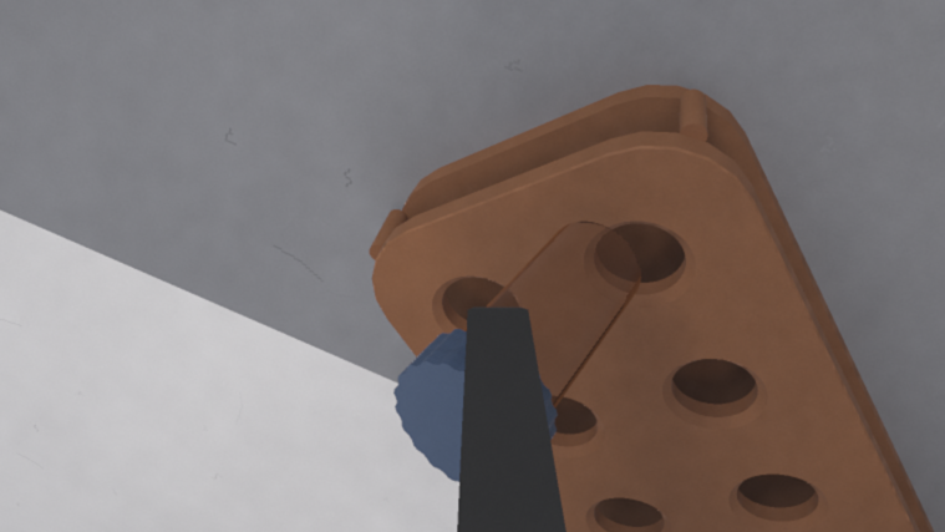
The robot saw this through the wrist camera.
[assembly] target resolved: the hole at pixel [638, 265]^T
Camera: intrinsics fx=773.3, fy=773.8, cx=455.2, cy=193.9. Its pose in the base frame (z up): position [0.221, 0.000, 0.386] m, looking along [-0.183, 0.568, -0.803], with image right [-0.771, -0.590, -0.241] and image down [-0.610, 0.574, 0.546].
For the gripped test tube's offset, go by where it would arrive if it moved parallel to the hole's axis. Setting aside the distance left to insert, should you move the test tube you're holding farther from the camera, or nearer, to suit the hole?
Farther

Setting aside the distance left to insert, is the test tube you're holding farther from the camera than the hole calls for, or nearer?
Nearer
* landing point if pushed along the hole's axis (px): [604, 211]
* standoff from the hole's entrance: 16 mm

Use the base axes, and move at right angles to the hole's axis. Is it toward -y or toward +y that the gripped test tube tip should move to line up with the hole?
+y

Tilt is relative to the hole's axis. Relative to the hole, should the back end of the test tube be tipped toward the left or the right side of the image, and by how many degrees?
Toward the right side, 18 degrees

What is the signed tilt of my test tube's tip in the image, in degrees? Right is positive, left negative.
18°

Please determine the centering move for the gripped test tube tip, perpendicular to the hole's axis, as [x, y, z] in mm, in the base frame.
[-13.6, 4.5, 0.0]
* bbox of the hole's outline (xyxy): [593, 229, 685, 300]
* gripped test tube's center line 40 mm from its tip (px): [478, 404]

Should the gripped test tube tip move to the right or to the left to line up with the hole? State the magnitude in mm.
right, 8 mm

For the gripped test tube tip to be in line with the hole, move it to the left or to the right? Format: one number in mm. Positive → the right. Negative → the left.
8
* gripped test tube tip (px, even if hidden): [596, 262]
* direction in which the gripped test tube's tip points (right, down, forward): [0.53, -0.42, 0.73]

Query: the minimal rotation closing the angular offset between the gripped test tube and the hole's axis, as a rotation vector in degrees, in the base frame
[8, -17, 0]

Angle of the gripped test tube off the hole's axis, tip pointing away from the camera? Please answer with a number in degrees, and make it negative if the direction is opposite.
4

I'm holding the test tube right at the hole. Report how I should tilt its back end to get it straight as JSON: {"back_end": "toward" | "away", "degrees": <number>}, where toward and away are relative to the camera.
{"back_end": "away", "degrees": 4}
